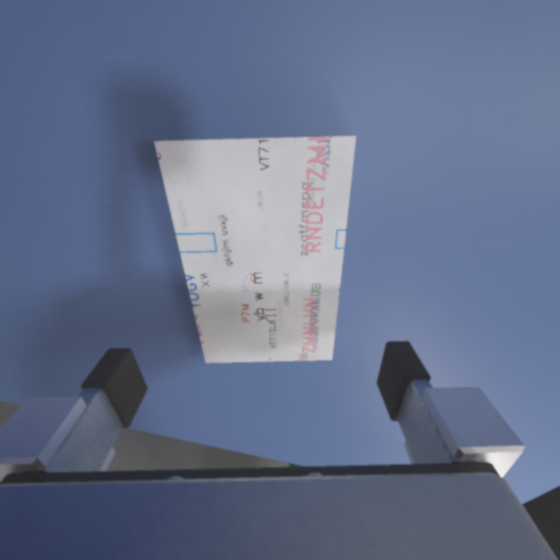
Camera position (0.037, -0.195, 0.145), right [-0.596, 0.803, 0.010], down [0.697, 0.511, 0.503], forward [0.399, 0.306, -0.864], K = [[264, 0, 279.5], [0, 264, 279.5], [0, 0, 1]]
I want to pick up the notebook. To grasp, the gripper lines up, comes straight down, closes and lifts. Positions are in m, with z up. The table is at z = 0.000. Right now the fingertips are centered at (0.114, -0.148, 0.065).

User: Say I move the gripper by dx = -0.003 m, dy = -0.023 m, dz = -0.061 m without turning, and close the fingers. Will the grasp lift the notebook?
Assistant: No.
